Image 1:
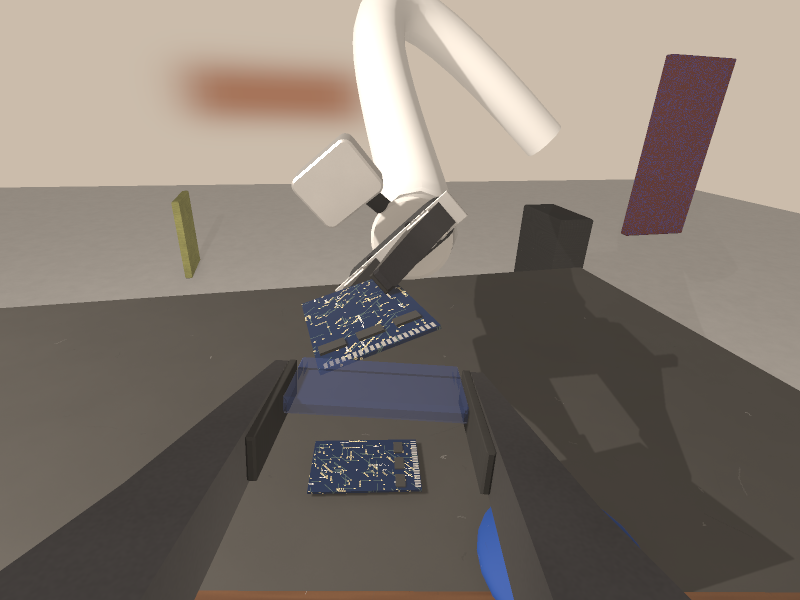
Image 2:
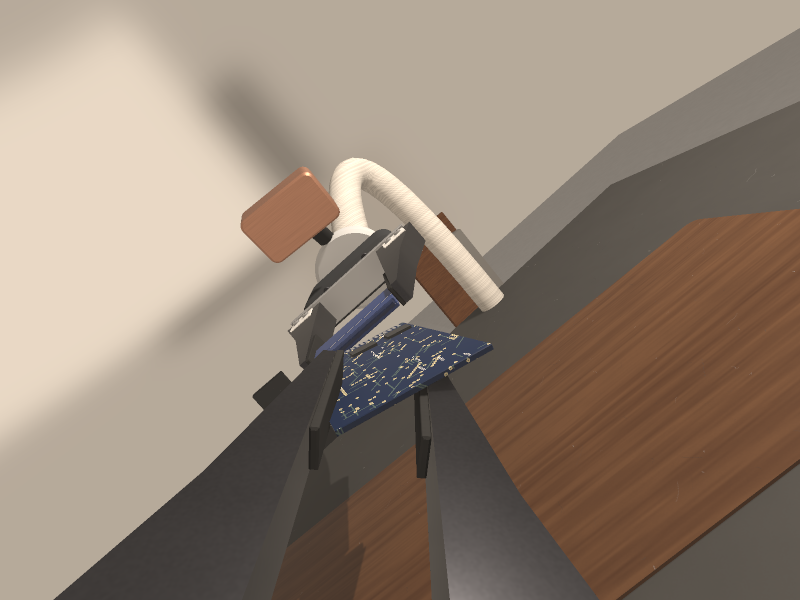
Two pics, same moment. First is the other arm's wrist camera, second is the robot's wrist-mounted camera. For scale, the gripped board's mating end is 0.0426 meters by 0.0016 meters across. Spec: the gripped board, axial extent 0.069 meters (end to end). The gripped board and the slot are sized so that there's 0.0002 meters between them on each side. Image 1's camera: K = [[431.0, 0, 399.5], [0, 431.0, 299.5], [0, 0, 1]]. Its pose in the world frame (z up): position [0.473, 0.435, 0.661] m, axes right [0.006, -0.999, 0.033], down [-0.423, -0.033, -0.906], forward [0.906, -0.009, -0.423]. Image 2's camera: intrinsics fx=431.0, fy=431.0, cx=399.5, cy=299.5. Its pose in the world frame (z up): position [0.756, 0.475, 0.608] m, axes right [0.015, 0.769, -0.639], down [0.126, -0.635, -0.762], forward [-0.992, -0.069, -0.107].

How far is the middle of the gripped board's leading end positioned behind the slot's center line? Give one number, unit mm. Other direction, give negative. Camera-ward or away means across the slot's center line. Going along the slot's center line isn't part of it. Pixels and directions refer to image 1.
-0.1
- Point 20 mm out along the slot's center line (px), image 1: (382, 341)
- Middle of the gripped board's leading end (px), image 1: (382, 349)
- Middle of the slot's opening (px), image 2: (355, 337)
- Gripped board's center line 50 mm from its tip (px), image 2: (394, 372)
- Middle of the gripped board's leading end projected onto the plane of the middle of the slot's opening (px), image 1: (380, 368)
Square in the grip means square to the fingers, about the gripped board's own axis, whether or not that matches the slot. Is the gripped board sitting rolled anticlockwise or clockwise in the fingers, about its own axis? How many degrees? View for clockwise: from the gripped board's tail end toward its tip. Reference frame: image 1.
Anticlockwise, 30°
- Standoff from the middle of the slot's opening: 13.3 mm
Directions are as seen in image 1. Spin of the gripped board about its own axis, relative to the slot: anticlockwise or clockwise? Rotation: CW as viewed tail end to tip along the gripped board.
Clockwise
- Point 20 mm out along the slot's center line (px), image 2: (355, 354)
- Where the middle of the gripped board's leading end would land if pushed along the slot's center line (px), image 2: (355, 337)
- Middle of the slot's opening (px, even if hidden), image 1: (380, 368)
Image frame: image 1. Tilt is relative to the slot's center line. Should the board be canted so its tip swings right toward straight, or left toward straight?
Left
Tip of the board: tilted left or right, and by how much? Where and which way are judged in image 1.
Right by 17°
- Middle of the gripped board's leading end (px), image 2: (355, 348)
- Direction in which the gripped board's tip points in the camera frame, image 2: [-0.31, -0.03, 0.95]
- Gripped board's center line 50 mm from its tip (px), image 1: (353, 302)
